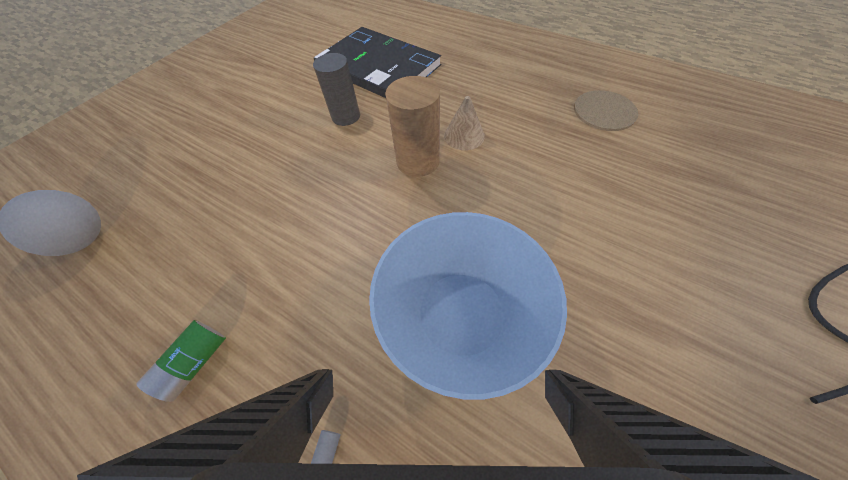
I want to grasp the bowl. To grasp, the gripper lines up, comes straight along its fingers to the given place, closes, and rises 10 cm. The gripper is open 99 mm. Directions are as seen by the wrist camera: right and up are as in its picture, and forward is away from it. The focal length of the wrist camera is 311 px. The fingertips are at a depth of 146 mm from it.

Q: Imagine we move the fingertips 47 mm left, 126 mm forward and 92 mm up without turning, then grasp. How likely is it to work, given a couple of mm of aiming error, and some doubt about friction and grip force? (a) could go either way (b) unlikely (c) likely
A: b

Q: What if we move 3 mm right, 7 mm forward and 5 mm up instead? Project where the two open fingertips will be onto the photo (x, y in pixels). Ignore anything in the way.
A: (344, 365) and (546, 365)
